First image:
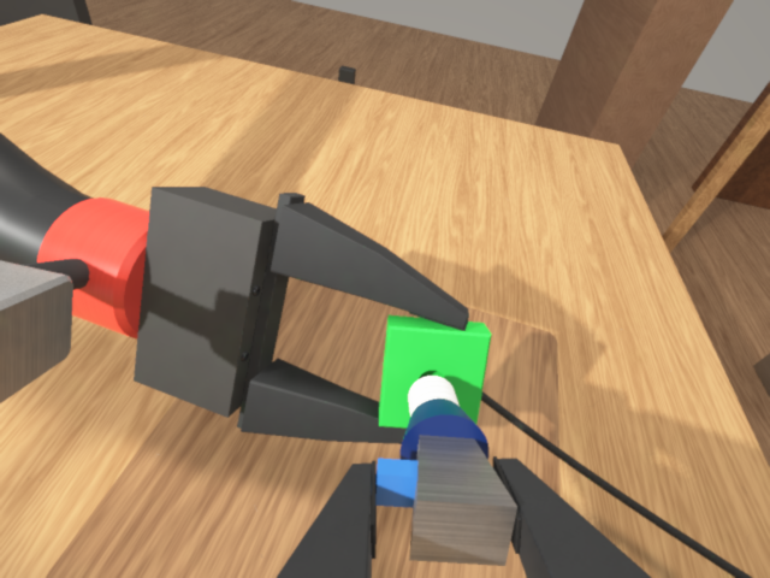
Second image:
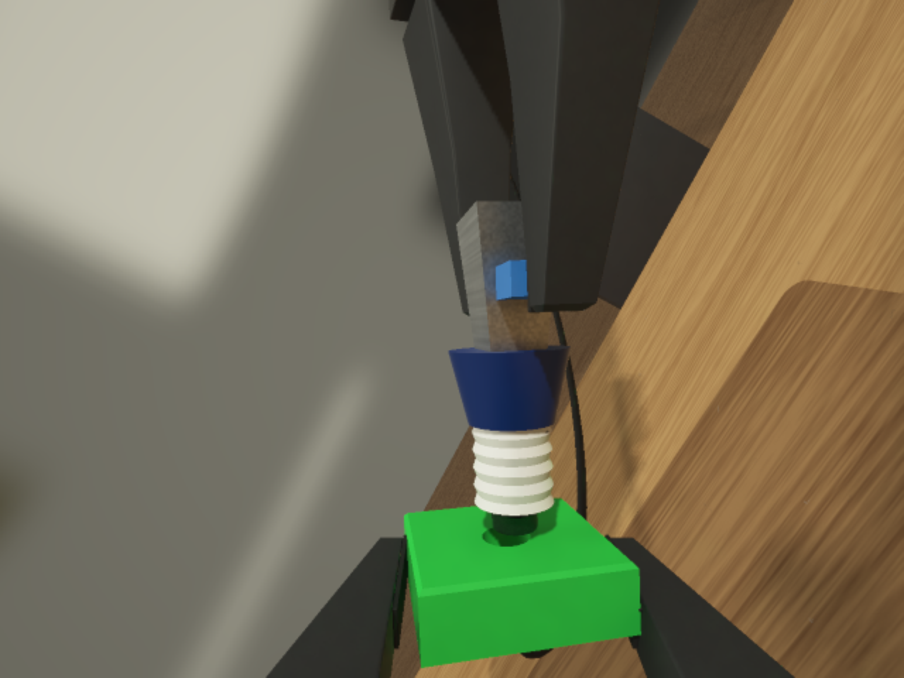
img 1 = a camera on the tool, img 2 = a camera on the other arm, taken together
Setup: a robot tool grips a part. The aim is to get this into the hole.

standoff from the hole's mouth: 2.5 mm
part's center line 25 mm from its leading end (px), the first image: (437, 421)
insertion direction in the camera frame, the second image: [0.04, 1.00, 0.04]
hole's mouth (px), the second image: (506, 535)
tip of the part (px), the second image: (515, 526)
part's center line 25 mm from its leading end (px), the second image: (511, 428)
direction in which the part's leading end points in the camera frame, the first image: [-0.01, -0.27, 0.96]
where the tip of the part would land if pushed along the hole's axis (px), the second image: (515, 536)
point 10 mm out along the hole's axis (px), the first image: (434, 393)
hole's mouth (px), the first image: (431, 382)
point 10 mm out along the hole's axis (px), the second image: (504, 497)
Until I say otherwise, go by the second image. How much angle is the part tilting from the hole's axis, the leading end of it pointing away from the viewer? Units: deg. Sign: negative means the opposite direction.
0
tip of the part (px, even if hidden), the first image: (429, 389)
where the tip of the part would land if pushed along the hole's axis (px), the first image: (429, 386)
